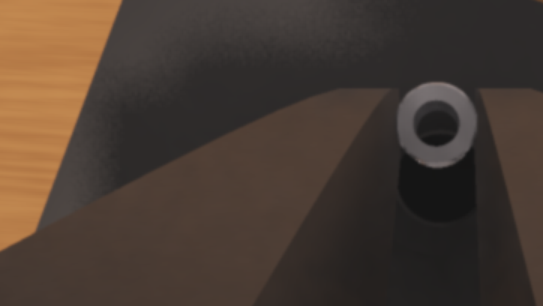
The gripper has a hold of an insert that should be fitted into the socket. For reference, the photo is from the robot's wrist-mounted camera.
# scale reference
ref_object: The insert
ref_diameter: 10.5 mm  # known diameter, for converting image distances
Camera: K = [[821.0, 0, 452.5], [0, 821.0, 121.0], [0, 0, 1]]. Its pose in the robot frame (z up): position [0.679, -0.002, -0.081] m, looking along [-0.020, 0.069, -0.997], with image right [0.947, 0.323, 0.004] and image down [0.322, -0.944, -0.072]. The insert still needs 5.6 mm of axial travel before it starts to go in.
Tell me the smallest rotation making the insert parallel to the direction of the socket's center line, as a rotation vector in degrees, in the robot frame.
[0, 0, 0]

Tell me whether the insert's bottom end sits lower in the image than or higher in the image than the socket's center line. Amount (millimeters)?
higher, 6.8 mm

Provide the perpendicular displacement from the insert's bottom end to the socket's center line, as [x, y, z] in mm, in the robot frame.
[2.6, -6.3, 0.0]

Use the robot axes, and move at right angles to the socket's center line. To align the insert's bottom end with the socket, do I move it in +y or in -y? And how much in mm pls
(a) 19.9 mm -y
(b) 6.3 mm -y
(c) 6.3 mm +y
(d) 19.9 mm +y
b

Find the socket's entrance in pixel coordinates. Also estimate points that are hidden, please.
x=440, y=178

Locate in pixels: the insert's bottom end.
x=437, y=130

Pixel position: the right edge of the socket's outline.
x=485, y=178

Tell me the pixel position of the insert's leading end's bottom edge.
x=437, y=167

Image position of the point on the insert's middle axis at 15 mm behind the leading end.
x=436, y=123

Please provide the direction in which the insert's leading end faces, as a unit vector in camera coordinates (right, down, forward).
[-0.01, 0.07, 1.00]

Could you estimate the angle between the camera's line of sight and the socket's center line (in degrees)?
1°

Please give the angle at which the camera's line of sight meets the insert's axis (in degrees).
4°

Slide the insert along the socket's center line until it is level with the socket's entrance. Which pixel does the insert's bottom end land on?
x=438, y=133
